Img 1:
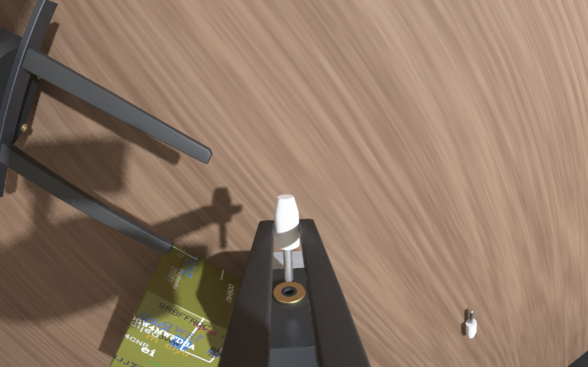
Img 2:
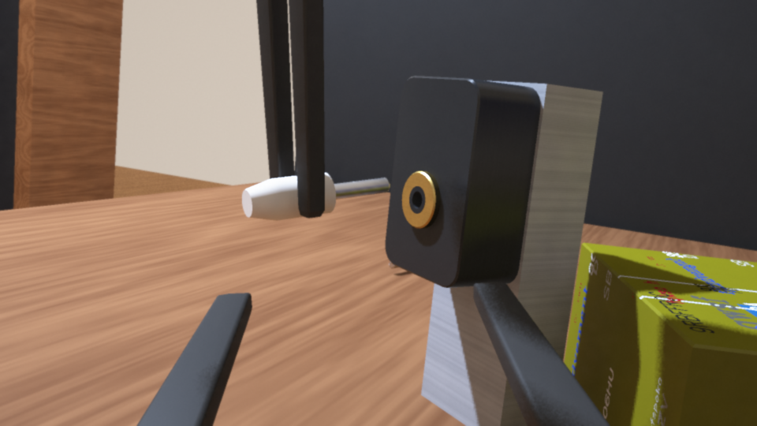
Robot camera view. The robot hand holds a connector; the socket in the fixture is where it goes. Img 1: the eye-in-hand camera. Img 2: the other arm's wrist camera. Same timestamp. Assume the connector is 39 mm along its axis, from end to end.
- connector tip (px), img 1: (288, 280)
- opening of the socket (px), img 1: (289, 291)
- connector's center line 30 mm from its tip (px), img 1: (286, 218)
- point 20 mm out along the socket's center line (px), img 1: (287, 257)
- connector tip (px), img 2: (387, 184)
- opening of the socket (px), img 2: (417, 199)
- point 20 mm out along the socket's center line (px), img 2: (354, 198)
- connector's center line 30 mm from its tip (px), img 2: (282, 198)
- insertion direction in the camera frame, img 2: [0.84, 0.01, 0.54]
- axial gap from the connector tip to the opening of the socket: 10.1 mm
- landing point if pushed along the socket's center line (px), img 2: (418, 185)
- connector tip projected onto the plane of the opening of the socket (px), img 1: (289, 296)
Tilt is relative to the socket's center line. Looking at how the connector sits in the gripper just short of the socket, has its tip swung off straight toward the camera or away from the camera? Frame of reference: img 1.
Its tip has swung 8° toward the camera.
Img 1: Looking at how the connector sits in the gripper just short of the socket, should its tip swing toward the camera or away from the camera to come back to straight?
Its tip should swing 8° away from the camera.
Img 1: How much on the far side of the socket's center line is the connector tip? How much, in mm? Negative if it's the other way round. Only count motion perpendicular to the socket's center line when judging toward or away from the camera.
-3.8
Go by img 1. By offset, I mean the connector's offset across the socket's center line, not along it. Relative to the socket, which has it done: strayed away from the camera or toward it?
toward
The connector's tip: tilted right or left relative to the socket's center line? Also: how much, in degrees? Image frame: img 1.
left, 1°
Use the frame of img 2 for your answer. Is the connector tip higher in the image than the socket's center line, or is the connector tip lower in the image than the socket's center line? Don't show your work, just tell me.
higher
